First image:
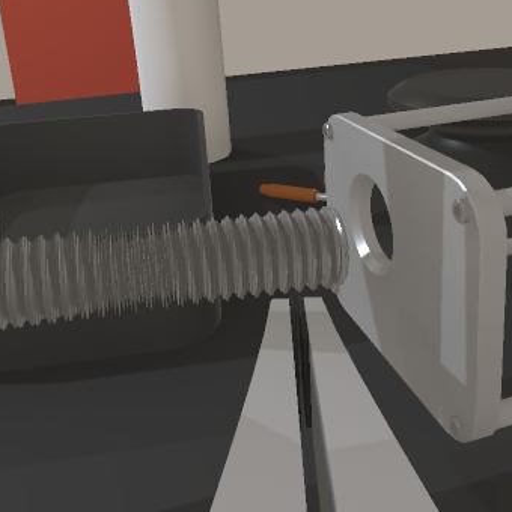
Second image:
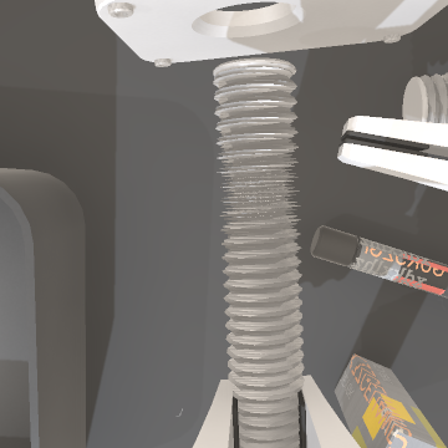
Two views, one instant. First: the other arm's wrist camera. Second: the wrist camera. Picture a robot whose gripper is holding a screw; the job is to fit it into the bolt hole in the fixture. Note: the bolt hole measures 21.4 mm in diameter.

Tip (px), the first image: (336, 245)
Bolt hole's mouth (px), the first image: (369, 224)
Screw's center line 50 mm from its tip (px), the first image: (126, 269)
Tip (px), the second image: (254, 68)
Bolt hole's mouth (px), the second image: (248, 21)
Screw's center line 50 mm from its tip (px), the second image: (262, 278)
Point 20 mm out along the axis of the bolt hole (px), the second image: (258, 115)
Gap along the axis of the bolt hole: 9.1 mm
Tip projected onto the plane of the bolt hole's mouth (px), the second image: (250, 26)
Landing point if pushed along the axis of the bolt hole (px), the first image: (370, 238)
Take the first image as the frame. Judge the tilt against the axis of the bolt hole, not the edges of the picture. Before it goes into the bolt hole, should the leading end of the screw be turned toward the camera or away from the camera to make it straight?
away
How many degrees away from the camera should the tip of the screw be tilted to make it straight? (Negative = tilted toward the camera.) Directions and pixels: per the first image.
2.0°
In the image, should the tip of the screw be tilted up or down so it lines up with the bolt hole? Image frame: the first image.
up
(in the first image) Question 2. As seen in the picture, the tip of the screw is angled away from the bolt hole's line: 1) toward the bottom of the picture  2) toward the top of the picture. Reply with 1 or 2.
1
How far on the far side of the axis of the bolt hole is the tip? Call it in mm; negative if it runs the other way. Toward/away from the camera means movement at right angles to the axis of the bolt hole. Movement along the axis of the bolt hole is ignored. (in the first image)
1.4
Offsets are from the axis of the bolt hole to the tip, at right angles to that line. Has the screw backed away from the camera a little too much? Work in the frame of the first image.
Yes
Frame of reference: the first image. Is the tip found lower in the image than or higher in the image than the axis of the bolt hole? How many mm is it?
Lower, 3.6 mm
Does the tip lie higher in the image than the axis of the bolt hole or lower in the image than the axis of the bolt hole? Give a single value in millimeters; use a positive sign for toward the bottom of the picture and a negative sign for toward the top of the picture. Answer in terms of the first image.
3.6
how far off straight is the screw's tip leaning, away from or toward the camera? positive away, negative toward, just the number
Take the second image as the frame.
+3.2°
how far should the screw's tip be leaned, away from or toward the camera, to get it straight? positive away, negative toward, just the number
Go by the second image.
-3.2°
